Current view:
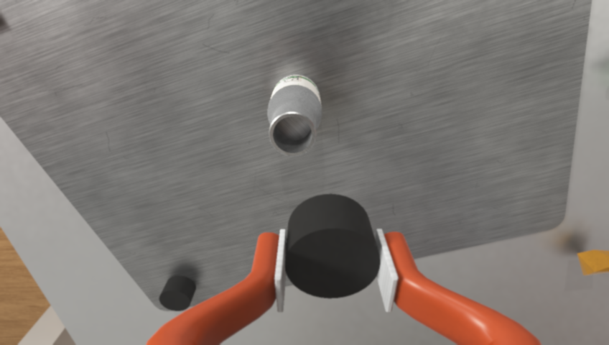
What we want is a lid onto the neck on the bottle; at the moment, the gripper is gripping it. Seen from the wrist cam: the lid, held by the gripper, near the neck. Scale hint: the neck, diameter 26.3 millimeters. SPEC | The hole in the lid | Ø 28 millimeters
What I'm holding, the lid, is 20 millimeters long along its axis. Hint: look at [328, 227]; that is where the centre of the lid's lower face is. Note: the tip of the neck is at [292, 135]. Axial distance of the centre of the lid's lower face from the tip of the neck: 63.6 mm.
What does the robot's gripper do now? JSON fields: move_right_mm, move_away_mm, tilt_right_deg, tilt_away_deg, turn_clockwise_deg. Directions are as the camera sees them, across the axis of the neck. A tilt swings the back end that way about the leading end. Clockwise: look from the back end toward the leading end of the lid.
{"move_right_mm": -16.1, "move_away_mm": -13.1, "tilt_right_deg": 0, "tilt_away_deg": 0, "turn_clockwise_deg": 0}
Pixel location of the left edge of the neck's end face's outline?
[269, 135]
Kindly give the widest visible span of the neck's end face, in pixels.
46 px
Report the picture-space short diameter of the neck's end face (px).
42 px
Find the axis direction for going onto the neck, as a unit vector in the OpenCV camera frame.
[0.00, -0.48, 0.88]
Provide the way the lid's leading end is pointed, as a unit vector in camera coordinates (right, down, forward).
[0.00, -0.48, 0.88]
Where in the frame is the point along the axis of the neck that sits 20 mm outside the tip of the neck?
[290, 150]
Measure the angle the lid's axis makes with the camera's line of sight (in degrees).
39 degrees
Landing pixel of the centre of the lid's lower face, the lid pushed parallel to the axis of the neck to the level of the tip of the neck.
[321, 156]
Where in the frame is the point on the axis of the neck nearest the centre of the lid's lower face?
[285, 200]
